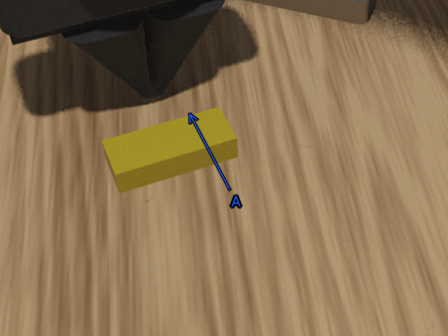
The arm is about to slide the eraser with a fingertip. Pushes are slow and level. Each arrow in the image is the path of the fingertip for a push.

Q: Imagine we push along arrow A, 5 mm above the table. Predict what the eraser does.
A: It slides, and turns counterclockwise by about 55° (seen from above).
